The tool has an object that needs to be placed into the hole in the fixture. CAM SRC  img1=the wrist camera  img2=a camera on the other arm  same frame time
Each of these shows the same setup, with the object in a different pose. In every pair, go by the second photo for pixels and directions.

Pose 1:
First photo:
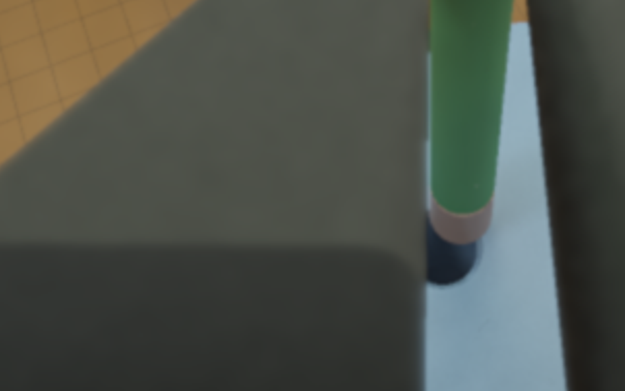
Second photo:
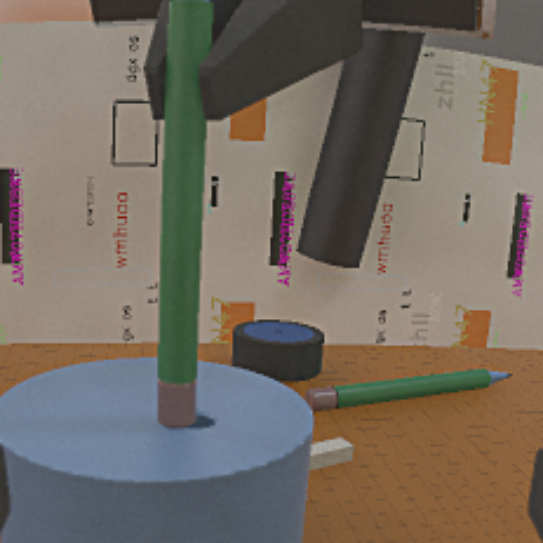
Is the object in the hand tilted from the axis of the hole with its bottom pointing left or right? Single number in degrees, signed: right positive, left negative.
0

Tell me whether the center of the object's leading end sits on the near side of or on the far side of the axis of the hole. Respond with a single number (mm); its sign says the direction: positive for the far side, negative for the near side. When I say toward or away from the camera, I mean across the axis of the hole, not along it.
-4

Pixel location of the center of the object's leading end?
(176, 423)

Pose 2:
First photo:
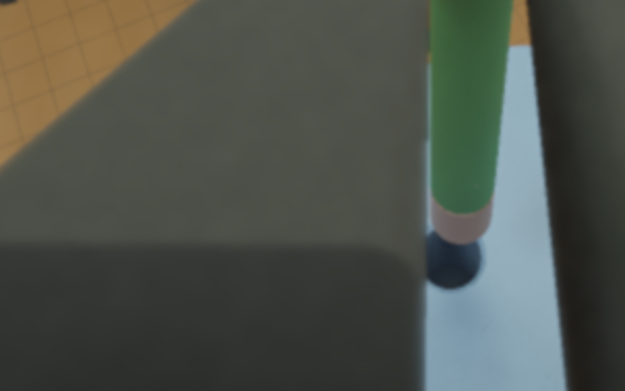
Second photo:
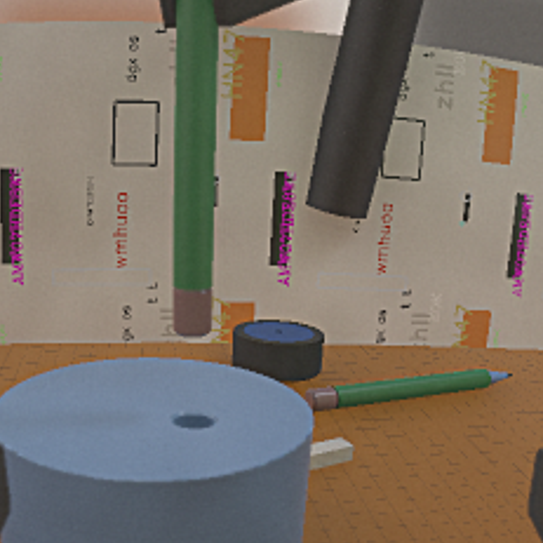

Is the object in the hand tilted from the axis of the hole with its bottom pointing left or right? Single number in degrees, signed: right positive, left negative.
+1

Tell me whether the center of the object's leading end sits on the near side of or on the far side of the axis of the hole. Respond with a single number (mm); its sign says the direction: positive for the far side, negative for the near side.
+2

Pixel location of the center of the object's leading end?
(192, 332)

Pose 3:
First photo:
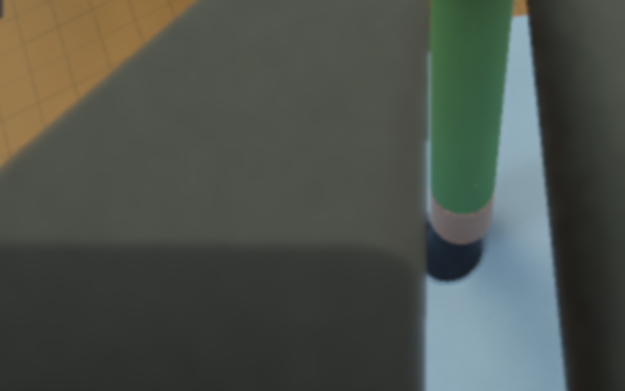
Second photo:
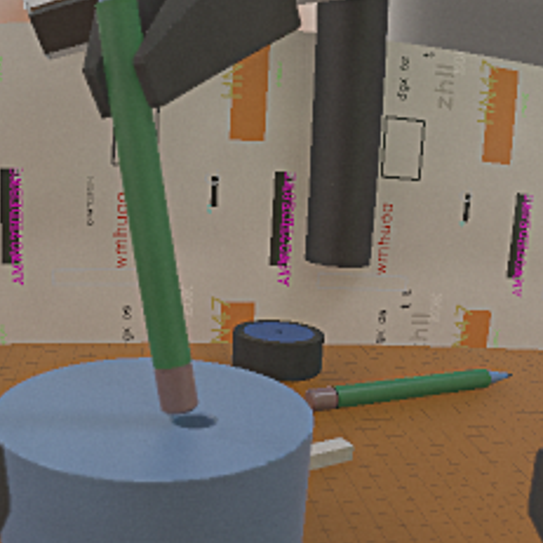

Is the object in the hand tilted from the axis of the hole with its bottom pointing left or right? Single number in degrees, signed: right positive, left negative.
+11

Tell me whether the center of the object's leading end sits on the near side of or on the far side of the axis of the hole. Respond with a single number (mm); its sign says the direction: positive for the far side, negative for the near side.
-2

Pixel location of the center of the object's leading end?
(180, 409)

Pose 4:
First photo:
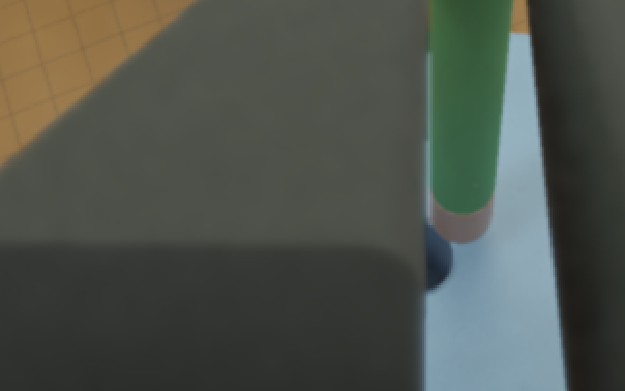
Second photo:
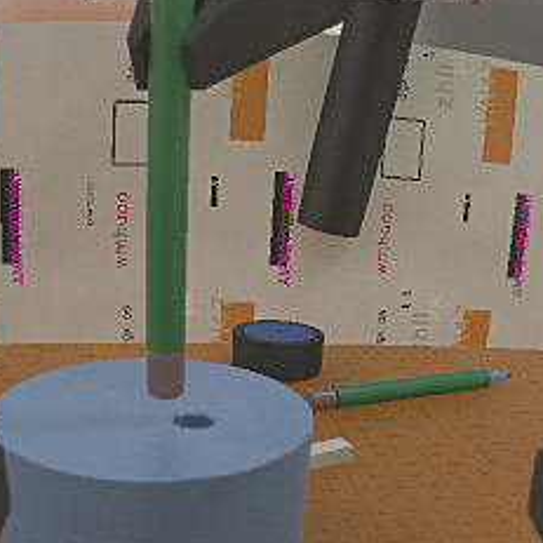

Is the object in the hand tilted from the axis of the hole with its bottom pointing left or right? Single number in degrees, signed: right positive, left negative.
+1

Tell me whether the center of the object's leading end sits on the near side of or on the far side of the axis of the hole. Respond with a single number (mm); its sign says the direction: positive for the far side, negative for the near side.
-1

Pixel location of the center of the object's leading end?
(165, 393)

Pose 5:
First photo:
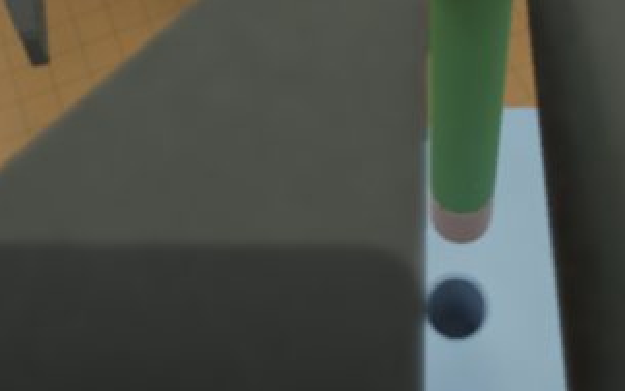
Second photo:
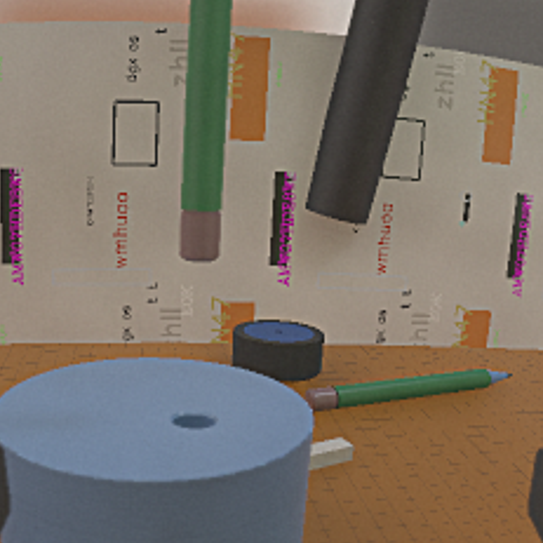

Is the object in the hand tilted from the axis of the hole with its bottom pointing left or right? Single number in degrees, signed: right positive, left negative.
0

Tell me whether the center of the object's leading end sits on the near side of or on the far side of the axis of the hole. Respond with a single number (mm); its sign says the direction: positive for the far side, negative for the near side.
0

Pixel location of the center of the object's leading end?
(199, 259)

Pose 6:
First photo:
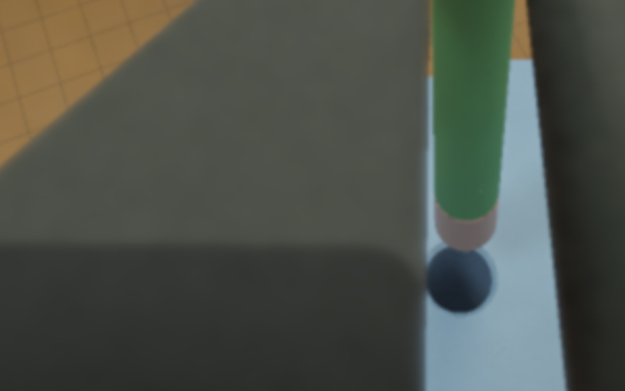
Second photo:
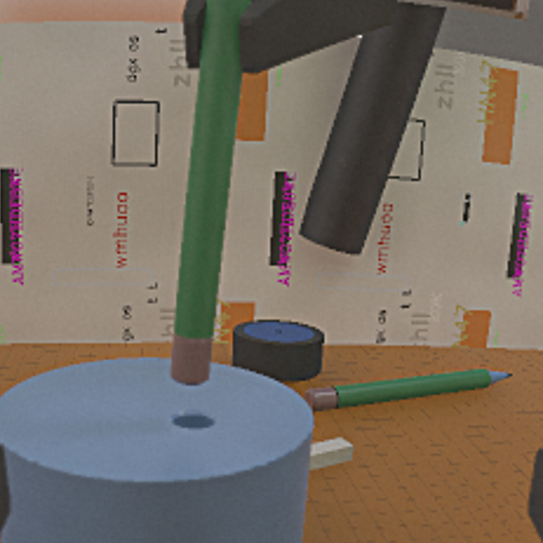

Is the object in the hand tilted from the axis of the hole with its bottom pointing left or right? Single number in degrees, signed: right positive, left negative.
-3

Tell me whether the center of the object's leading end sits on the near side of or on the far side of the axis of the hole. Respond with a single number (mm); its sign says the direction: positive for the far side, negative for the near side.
-4

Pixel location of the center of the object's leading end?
(189, 379)
